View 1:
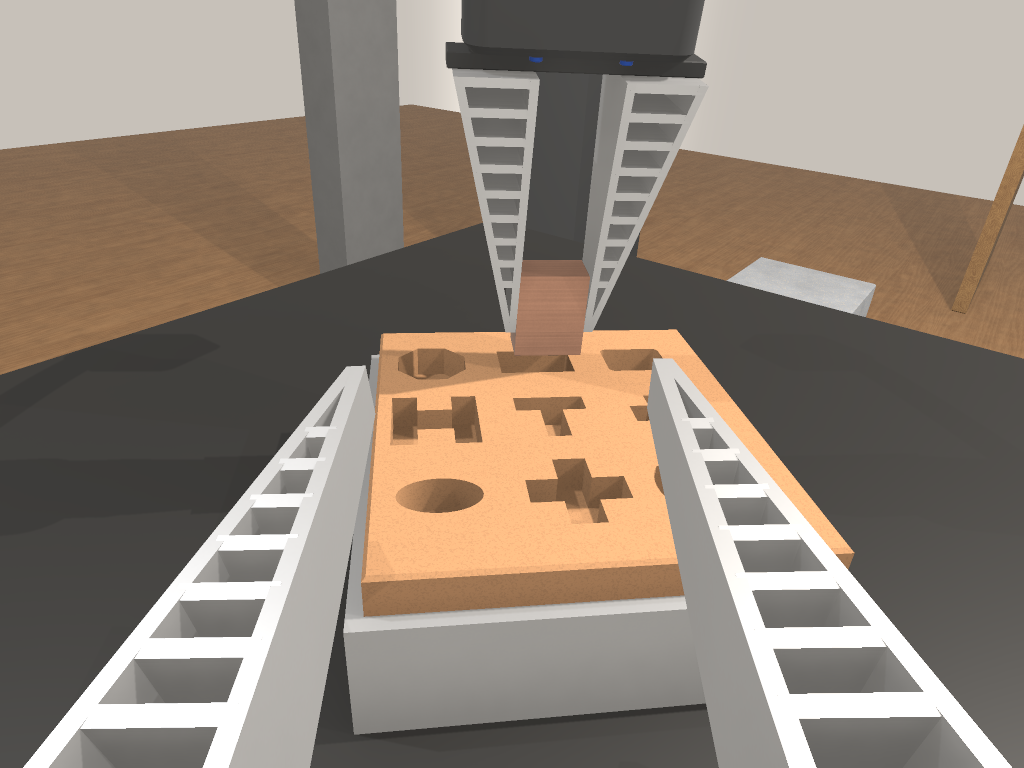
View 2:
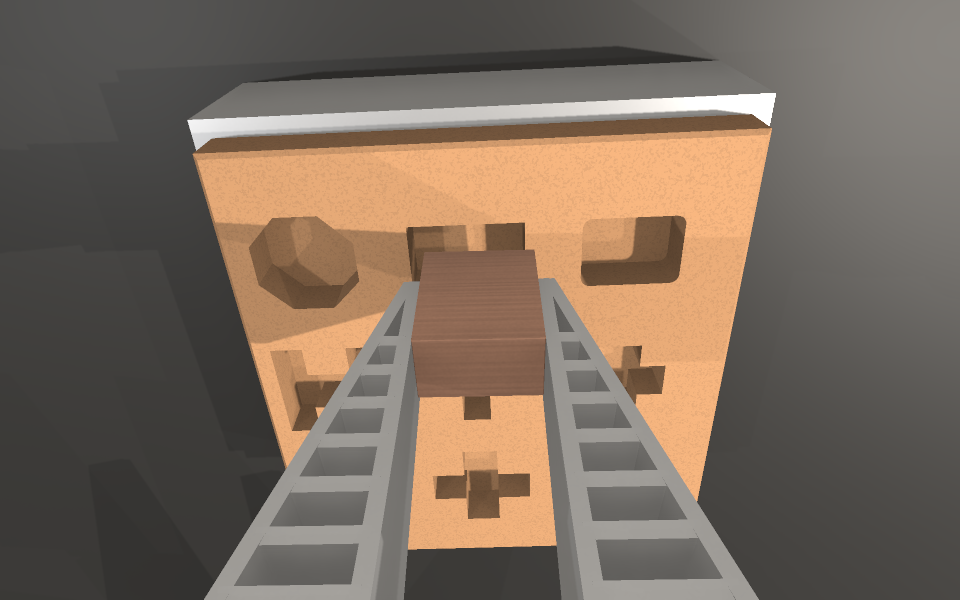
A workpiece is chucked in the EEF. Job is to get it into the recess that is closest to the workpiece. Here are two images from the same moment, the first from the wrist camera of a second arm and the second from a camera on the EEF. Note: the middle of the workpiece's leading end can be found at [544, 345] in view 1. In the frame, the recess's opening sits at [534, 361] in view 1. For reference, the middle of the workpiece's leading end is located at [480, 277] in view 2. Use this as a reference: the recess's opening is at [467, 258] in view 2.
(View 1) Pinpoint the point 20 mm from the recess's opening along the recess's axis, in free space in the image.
[537, 325]
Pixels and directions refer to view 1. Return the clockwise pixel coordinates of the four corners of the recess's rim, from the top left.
[496, 351], [565, 350], [575, 371], [501, 373]
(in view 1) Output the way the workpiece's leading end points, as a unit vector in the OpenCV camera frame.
[-0.05, 0.83, 0.55]
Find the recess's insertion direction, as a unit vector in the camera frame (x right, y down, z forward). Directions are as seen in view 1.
[-0.05, 0.87, 0.49]
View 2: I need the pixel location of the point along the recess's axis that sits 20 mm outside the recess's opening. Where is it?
[465, 290]
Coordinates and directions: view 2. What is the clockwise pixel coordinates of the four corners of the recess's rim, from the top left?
[405, 227], [524, 222], [525, 287], [413, 292]
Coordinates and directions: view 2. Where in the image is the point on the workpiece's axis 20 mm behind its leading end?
[479, 317]
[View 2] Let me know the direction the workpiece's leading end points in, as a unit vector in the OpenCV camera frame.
[0.01, -0.58, 0.82]
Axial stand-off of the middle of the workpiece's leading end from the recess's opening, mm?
9.6 mm
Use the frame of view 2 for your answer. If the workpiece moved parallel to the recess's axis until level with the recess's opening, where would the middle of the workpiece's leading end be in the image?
[480, 262]
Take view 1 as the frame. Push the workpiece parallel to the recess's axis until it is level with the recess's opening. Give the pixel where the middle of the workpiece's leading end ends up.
[543, 362]
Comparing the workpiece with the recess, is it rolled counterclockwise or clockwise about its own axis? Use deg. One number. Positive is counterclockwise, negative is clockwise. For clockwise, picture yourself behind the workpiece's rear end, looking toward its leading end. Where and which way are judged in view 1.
-1
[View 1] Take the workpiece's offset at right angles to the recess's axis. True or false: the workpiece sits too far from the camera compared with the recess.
False
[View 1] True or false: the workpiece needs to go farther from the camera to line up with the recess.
True
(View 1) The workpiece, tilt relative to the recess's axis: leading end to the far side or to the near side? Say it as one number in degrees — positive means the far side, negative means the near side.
4
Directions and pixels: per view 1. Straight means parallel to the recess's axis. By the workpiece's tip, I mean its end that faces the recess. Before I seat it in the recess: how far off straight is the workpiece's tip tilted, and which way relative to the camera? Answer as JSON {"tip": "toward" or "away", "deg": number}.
{"tip": "away", "deg": 4}
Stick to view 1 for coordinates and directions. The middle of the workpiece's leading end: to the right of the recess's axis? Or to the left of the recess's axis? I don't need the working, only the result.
right
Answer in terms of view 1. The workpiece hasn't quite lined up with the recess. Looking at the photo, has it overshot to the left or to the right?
It has overshot to the right.
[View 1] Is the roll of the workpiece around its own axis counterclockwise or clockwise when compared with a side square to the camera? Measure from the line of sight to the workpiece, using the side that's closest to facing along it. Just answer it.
counterclockwise
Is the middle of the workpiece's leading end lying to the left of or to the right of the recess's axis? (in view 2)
right
